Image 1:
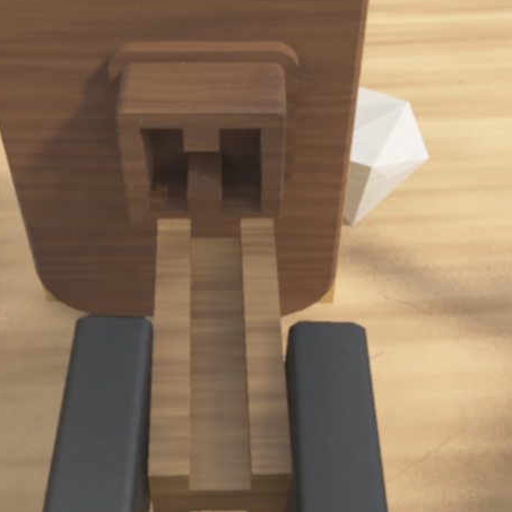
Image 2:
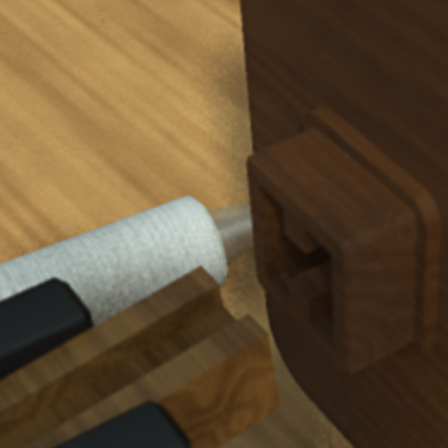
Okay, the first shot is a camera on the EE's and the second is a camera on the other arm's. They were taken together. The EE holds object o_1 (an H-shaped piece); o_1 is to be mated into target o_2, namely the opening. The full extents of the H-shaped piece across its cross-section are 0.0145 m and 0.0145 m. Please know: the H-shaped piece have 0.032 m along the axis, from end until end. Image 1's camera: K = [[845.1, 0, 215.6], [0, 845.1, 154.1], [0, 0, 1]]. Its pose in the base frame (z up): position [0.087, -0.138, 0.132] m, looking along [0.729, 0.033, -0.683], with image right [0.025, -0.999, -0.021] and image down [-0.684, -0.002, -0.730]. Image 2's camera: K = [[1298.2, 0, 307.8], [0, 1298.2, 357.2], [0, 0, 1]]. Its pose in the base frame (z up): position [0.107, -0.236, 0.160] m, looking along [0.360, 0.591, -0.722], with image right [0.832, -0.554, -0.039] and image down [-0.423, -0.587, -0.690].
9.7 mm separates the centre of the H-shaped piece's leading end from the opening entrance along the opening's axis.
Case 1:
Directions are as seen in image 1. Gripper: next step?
Swing the H-shaped piece's tail end 3° to the left and 5° nearer to the camera, pivoting on its tip. Shift the H-shaped piece 2 mm to the left and 5 mm nearer to the camera. Then guide it straight in.

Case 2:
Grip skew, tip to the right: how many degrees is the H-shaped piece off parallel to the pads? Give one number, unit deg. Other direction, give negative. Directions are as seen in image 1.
-2
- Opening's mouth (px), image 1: (202, 172)
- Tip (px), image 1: (214, 252)
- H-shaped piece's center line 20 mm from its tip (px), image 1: (217, 393)
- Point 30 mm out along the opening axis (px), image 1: (192, 362)
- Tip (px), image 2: (241, 337)
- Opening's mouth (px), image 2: (296, 267)
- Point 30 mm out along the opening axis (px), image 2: (81, 369)
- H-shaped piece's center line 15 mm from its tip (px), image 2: (138, 399)
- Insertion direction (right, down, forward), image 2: [0.83, -0.42, 0.36]
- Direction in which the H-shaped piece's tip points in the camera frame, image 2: [0.80, -0.50, 0.32]
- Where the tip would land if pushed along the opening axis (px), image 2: (306, 305)
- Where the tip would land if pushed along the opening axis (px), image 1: (216, 199)

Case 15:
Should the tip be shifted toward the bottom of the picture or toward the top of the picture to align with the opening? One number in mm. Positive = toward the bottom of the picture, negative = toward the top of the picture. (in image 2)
-5
